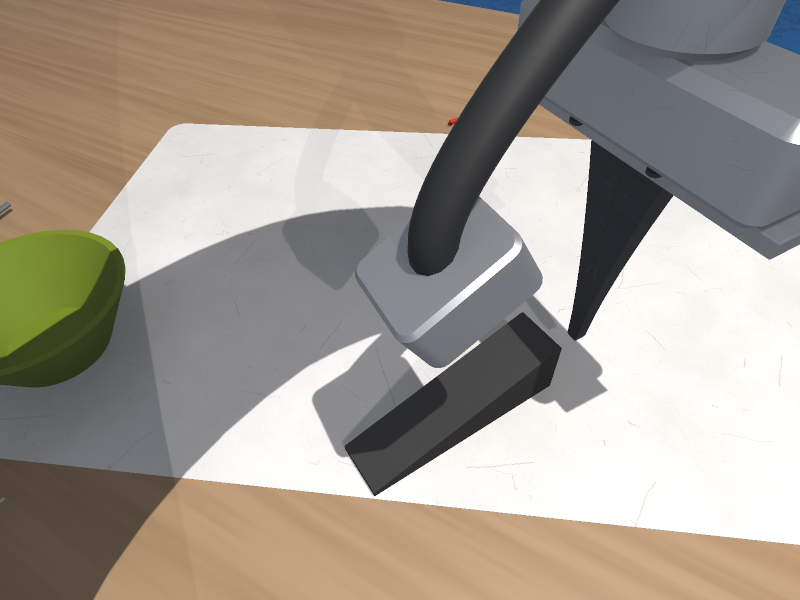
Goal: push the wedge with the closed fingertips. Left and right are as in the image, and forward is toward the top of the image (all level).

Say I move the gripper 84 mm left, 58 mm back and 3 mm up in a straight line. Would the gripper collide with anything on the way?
Yes.
